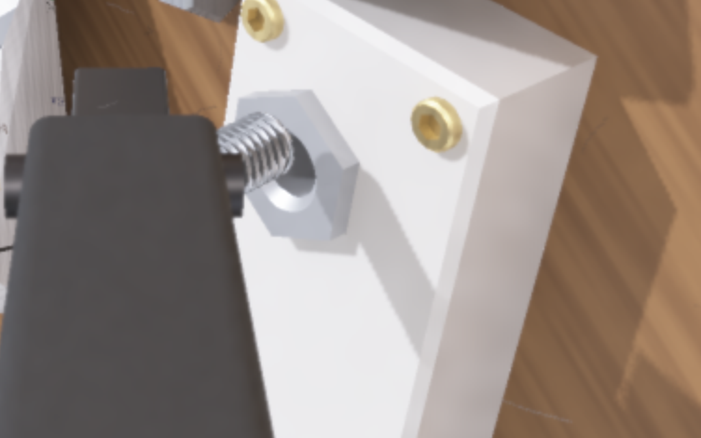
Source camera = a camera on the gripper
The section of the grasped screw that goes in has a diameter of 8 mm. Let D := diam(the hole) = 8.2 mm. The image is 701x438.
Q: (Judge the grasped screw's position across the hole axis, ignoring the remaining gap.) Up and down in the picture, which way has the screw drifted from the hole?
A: Up

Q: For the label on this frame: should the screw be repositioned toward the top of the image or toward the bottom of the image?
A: Bottom

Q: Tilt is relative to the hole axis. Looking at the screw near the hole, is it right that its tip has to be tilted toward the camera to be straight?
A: Yes

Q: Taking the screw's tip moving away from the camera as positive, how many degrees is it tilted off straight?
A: 4°

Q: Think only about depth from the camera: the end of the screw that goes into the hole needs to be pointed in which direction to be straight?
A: Toward the camera

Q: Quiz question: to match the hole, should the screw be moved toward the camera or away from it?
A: Away from it

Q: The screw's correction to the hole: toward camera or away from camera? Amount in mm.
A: Away from camera, 7 mm.

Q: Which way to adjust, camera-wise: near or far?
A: Far.
